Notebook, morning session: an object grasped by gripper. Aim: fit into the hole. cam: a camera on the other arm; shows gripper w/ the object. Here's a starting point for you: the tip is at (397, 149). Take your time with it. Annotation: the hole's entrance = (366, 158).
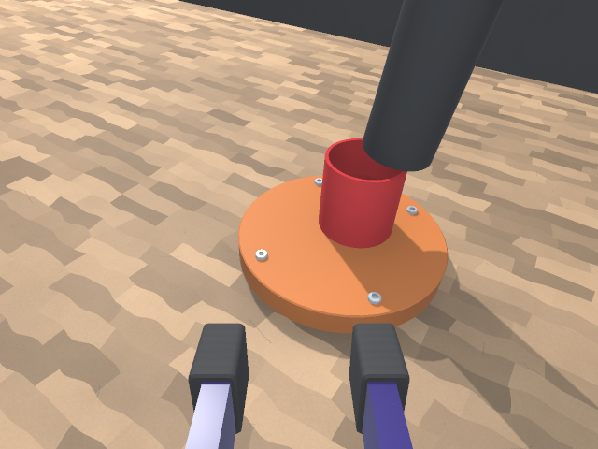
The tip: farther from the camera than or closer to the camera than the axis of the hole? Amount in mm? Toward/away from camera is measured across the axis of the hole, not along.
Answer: 8 mm farther
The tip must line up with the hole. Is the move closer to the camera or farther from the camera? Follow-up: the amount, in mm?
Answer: 8 mm closer
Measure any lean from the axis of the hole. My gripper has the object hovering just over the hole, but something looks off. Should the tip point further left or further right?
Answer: Further right.
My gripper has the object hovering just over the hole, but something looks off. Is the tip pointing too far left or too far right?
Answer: Too far left.
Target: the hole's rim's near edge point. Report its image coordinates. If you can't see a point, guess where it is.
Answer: (361, 178)
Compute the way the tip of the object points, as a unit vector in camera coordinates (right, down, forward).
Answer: [-0.14, 0.71, 0.69]
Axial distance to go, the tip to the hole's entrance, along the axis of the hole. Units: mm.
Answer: 2 mm
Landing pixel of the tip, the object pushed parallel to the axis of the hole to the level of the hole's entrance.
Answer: (396, 153)
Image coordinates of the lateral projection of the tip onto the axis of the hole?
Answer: (367, 154)
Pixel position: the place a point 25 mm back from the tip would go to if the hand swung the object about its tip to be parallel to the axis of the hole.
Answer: (410, 93)
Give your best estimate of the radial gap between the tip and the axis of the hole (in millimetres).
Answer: 15
